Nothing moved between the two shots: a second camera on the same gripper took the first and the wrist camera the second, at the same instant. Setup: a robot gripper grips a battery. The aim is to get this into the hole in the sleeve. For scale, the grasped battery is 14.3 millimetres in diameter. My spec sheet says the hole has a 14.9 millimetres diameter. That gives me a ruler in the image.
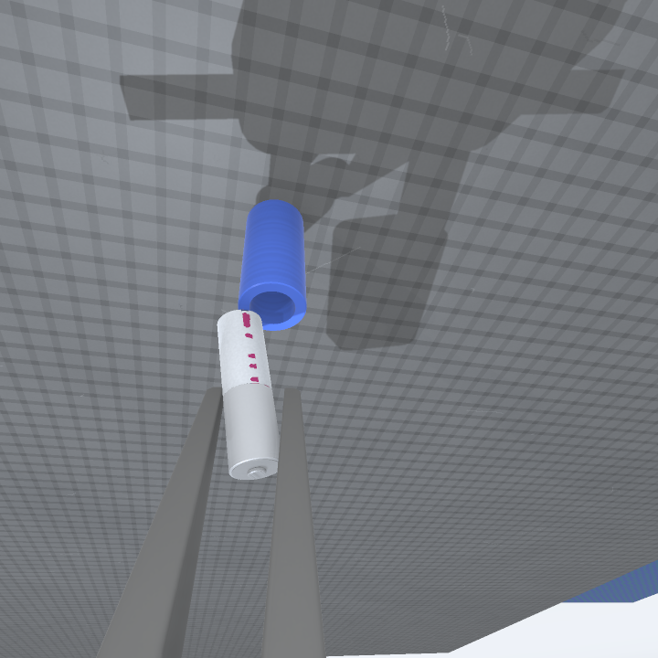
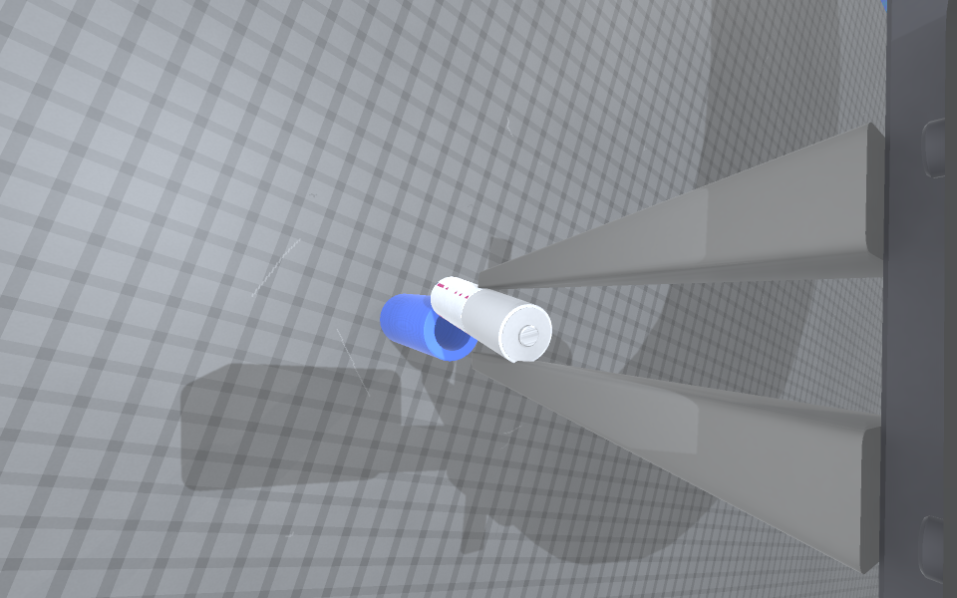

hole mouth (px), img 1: (272, 308)
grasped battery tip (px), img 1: (239, 322)
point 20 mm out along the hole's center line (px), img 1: (270, 355)
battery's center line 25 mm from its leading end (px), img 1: (247, 388)
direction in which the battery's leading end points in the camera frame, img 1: [-0.20, -0.78, 0.59]
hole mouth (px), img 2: (453, 329)
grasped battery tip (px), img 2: (450, 297)
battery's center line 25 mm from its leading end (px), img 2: (481, 312)
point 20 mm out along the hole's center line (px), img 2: (484, 336)
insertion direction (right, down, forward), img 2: [-0.52, -0.04, 0.85]
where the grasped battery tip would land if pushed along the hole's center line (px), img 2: (447, 297)
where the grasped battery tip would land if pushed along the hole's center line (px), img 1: (240, 317)
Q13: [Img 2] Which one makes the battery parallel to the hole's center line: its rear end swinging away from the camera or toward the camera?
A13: away
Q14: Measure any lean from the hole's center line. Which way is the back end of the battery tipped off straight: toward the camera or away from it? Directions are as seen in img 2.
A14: The back end is tipped toward the camera.
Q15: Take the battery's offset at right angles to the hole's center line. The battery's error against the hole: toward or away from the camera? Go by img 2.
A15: Toward
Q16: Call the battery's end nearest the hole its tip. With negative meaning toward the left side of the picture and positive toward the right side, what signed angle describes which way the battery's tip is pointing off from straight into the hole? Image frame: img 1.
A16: -9.1°
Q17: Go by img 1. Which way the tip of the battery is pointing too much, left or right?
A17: It points too much to the left.
